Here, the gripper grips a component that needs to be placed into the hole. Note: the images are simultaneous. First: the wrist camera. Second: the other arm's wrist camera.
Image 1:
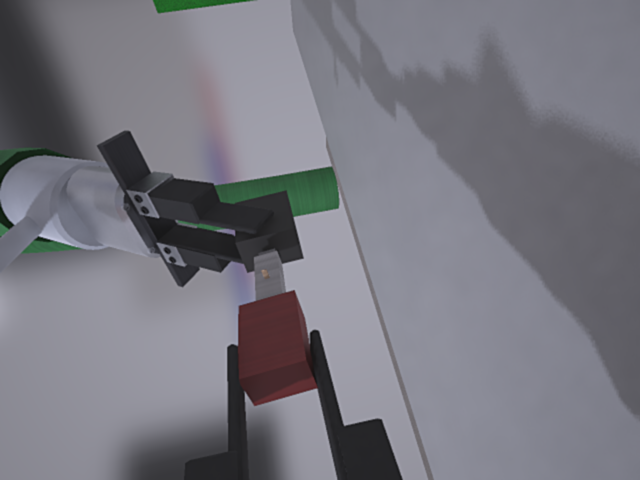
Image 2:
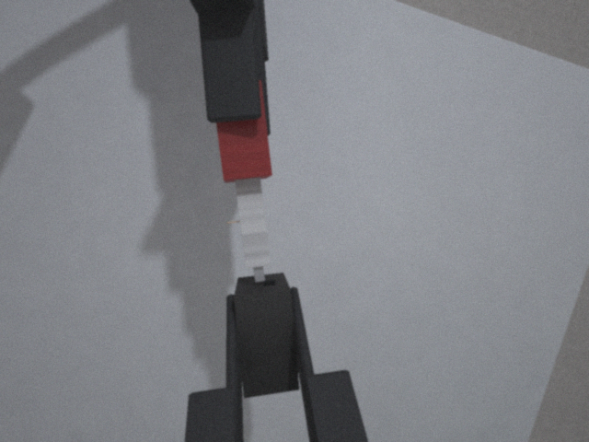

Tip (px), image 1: (267, 253)
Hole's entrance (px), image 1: (270, 256)
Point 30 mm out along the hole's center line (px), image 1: (276, 296)
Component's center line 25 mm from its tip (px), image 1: (270, 286)
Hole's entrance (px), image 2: (269, 282)
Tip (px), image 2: (259, 279)
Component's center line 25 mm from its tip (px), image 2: (252, 218)
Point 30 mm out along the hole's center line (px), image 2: (262, 210)
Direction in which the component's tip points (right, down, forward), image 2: [0.11, 0.99, 0.09]
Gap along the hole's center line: 0.0021 m
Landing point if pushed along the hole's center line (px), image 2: (260, 284)
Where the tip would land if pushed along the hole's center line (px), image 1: (267, 250)

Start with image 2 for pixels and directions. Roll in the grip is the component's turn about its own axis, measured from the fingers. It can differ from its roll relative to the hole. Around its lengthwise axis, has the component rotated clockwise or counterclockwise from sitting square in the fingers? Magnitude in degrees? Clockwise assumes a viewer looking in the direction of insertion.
11.7 degrees counterclockwise

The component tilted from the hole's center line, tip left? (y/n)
No

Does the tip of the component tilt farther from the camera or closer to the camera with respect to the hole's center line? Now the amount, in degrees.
1.4 degrees farther

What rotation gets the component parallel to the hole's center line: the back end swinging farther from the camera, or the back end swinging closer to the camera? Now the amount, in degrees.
1.4 degrees farther

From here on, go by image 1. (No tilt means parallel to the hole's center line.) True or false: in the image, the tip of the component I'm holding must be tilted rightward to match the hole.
False
